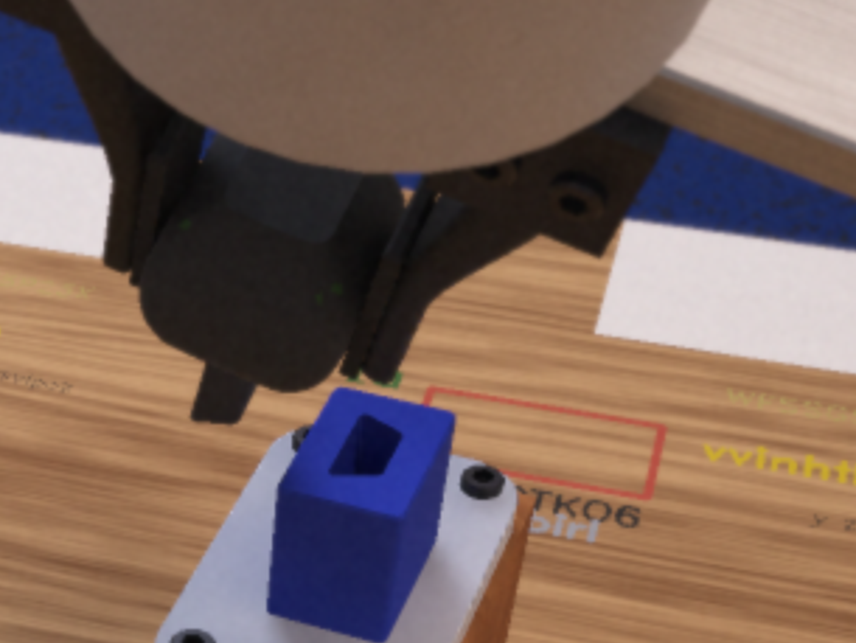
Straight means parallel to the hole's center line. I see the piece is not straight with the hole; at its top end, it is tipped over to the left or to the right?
It is tipped to the right.
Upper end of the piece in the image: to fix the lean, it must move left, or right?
left
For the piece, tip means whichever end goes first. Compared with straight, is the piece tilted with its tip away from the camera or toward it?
It's tilted with its tip away from the camera.
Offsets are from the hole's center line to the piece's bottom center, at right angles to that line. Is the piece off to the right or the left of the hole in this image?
The left
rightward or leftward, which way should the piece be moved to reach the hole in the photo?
rightward
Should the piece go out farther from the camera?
No
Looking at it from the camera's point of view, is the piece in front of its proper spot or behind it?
behind
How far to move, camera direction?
4.0 mm toward the camera.
